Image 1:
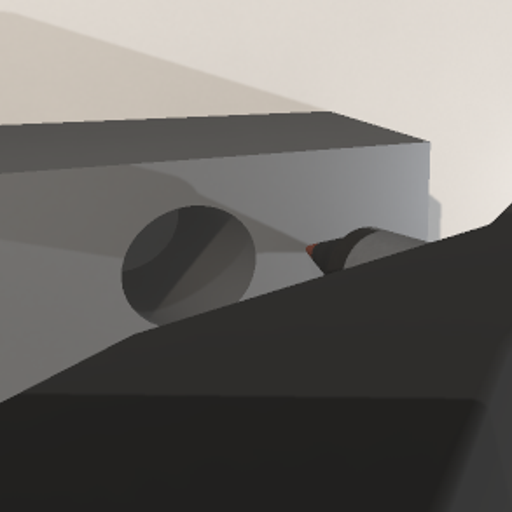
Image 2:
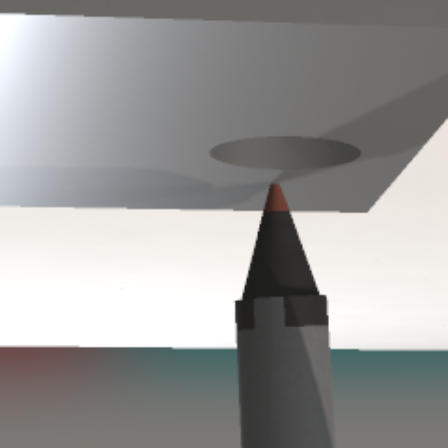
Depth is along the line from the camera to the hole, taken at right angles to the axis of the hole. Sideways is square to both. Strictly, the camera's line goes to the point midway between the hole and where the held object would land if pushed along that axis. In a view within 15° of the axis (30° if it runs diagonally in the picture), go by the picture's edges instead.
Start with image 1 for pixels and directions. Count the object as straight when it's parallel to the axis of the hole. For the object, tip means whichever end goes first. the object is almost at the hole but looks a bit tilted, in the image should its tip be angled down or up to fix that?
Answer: its tip should be angled up.

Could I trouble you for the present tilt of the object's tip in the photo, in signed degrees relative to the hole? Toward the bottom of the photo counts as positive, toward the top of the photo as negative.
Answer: +5°

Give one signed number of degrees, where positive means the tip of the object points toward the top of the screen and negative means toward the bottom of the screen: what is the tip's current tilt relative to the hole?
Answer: -5

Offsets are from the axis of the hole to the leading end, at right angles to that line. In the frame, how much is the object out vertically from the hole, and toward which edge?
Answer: 9.6 mm, toward the top edge

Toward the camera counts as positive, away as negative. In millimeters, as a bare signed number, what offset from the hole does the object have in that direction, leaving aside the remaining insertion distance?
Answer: -12.1
